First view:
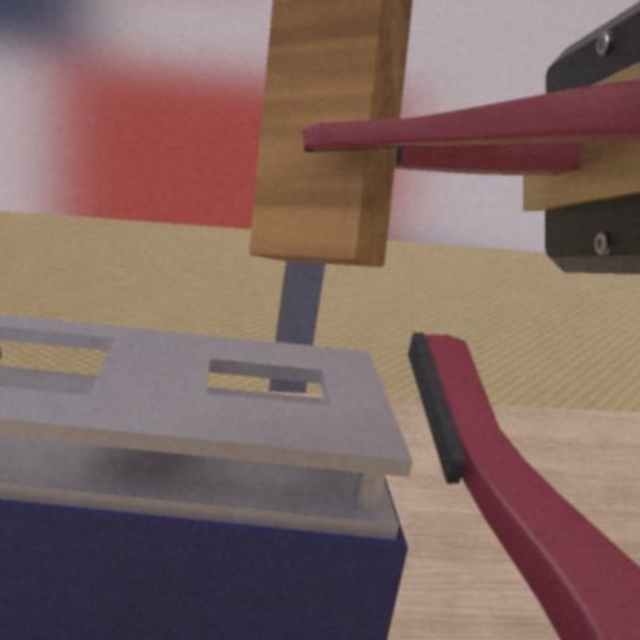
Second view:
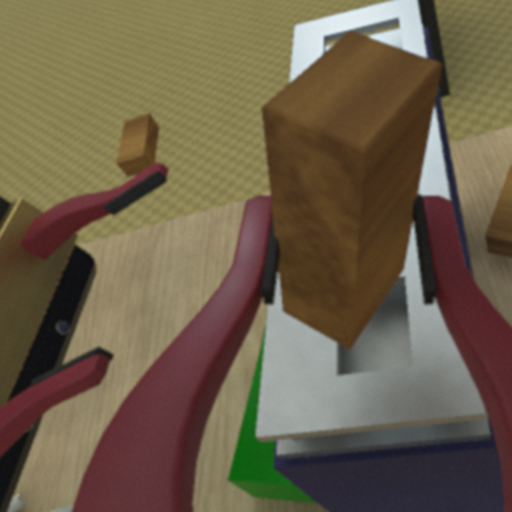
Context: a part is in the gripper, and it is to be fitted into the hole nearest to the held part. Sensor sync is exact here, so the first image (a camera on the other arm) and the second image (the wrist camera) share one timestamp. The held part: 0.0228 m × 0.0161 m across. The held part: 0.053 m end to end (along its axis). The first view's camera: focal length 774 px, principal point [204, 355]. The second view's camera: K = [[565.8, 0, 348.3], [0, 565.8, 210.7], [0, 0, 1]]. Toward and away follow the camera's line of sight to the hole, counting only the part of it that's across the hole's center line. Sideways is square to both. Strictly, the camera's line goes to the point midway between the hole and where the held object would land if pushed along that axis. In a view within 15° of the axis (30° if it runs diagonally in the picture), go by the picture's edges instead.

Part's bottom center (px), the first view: [316, 261]
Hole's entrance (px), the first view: [267, 381]
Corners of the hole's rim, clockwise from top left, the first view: [210, 358], [322, 369], [331, 406], [206, 393]
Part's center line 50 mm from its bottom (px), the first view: [342, 8]
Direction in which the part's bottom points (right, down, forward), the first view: [-0.09, 0.99, 0.09]
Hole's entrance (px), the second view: [372, 323]
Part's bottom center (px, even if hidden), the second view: [345, 290]
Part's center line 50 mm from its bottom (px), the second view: [355, 102]
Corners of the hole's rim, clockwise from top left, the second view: [337, 286], [405, 275], [412, 366], [336, 375]
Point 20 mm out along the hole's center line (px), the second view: [351, 282]
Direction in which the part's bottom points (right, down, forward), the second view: [-0.03, 0.65, 0.76]
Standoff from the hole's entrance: 27.3 mm
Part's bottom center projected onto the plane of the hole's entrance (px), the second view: [375, 347]
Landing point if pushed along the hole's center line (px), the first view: [298, 383]
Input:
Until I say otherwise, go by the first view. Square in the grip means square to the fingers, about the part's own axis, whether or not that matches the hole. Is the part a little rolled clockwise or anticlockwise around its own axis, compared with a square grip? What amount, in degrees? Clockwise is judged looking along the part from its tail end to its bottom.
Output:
Clockwise, 31.2°
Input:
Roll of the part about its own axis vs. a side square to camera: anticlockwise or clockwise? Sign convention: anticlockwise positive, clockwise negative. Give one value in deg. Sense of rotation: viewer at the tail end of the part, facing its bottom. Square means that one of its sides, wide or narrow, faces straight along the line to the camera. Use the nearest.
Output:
-24.8
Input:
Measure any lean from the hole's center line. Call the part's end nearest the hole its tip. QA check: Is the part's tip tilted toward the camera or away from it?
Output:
The tip is tilted 17.1° toward the camera.
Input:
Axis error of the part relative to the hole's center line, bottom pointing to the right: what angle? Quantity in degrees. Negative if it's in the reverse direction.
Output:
2.4
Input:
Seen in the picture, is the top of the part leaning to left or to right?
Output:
left
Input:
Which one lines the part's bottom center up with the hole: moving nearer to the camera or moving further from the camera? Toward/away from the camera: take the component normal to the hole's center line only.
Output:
Nearer
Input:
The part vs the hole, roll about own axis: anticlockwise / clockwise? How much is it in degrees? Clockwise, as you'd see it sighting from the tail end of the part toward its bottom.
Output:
Clockwise, 31.6°
